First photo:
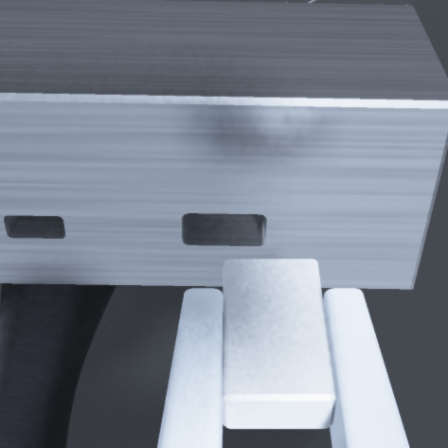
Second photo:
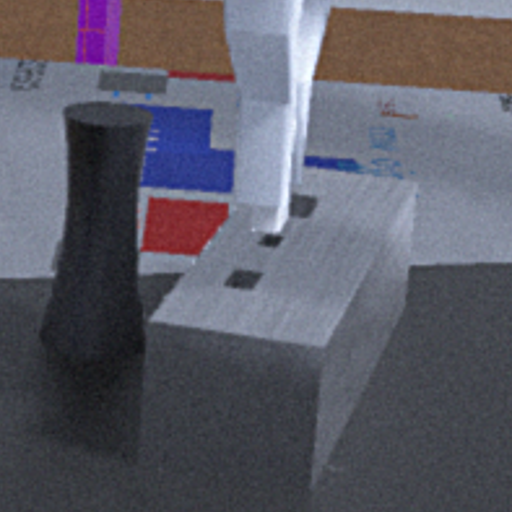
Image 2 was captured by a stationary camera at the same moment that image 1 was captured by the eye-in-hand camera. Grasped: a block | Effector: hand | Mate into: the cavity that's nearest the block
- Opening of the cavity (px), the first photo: [224, 230]
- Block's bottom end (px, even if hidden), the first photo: [269, 273]
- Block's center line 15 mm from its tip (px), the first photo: [274, 350]
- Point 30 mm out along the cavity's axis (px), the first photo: [222, 367]
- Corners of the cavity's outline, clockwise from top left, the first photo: [181, 213], [267, 214], [265, 246], [182, 245]
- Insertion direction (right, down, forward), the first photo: [0.00, -0.61, 0.79]
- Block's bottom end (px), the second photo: [269, 224]
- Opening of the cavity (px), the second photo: [243, 279]
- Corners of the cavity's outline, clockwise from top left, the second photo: [234, 268], [264, 272], [252, 291], [221, 286]
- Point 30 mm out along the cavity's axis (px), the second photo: [253, 160]
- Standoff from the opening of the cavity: 17.1 mm
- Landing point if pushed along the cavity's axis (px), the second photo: [263, 292]
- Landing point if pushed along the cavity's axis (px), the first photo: [265, 202]

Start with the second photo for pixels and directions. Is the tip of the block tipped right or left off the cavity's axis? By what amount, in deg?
0 deg

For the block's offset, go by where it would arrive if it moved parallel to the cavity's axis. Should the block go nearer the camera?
No

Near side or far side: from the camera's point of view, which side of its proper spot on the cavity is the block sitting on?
Near side

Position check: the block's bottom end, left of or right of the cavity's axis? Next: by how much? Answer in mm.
4.9 mm right

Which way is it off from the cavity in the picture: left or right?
Right
